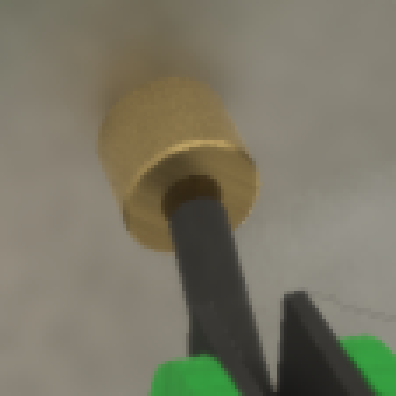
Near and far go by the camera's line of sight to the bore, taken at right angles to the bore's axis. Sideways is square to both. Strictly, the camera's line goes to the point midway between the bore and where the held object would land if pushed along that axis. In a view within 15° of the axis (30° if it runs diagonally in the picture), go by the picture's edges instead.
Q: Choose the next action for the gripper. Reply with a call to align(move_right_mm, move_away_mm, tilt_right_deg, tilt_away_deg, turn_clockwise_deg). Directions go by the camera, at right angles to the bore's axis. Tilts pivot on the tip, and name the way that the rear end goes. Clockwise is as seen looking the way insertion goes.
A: align(0.2, 0.0, 6, -1, 0)
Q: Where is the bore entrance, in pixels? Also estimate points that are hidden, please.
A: (191, 200)
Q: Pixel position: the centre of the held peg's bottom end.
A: (197, 219)
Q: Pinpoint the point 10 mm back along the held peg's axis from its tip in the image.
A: (214, 287)
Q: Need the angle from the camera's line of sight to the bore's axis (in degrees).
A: 36.2 deg
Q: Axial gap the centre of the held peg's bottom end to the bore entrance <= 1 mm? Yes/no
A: no
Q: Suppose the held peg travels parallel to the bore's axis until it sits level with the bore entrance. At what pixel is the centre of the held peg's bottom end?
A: (189, 201)
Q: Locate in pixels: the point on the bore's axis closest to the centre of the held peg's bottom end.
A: (199, 218)
